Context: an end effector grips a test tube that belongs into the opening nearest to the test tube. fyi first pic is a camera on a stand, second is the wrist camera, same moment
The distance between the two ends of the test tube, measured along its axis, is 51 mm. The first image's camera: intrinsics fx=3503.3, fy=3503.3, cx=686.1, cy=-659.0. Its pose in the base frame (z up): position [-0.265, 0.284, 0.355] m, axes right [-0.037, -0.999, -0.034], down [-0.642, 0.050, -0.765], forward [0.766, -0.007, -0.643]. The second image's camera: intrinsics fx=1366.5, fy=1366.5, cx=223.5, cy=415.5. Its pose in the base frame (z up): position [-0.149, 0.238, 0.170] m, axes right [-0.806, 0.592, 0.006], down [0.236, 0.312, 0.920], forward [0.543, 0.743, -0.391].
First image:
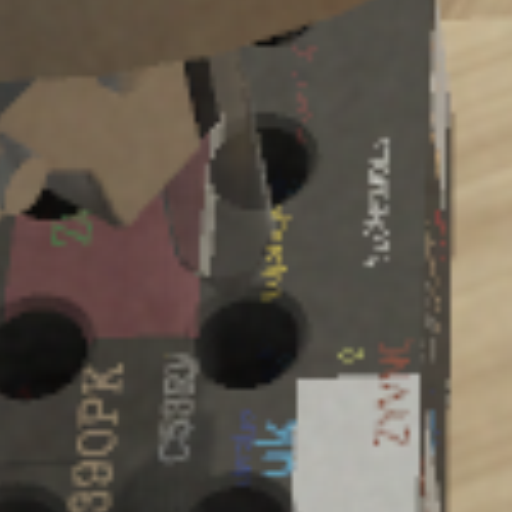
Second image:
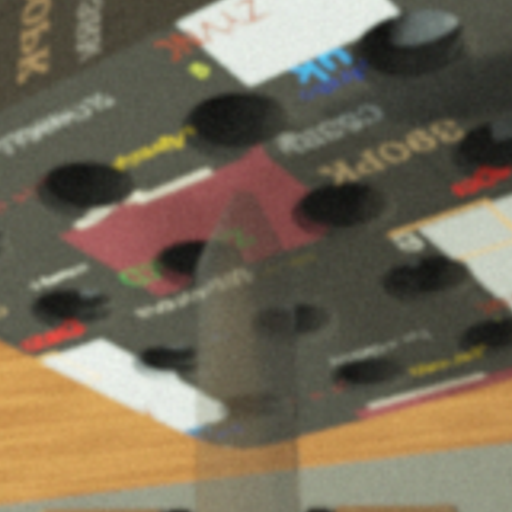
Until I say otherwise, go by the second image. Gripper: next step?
It's lined up and straight, so push it straight in.
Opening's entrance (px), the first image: (246, 337)
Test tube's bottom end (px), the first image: (234, 289)
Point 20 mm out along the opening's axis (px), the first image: (218, 196)
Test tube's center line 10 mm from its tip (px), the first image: (220, 218)
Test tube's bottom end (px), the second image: (243, 196)
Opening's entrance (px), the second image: (239, 128)
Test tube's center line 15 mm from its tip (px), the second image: (245, 344)
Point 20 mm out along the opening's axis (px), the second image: (242, 319)
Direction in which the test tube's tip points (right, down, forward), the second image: [-0.01, -0.92, 0.39]
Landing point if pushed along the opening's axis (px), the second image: (242, 127)
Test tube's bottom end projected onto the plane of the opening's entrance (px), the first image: (244, 339)
